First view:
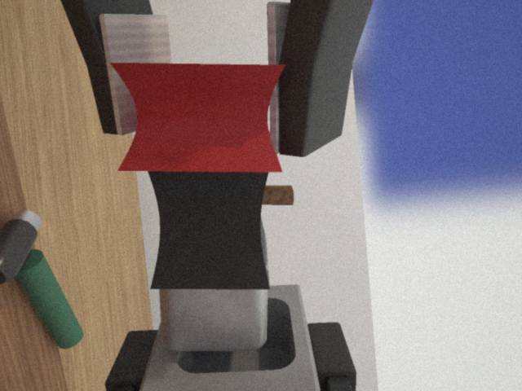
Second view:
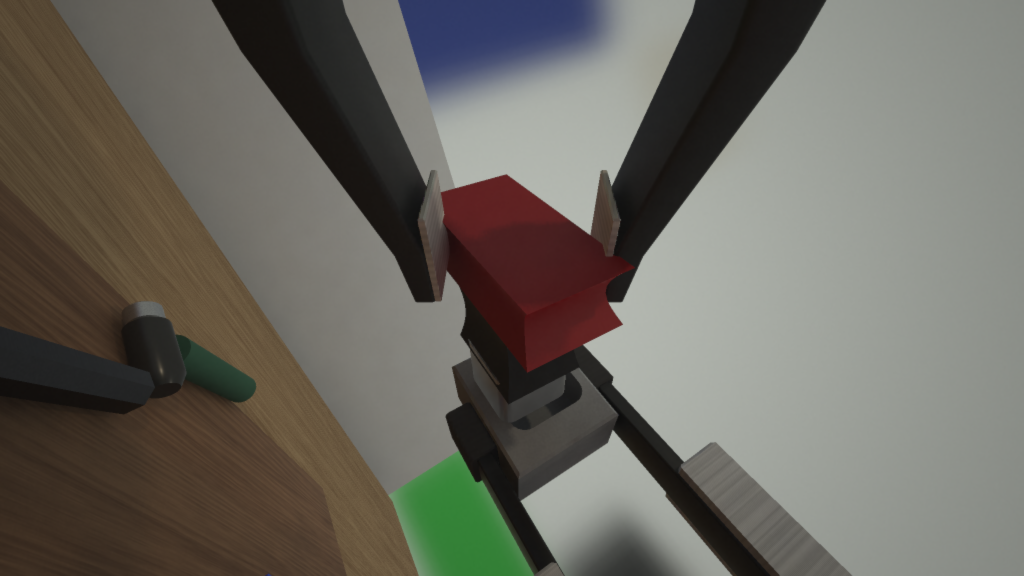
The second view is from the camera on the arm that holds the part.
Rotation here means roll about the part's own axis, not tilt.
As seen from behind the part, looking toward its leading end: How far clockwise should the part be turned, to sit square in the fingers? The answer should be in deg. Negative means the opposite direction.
31

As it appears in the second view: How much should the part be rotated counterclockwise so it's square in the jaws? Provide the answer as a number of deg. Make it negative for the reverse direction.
-31
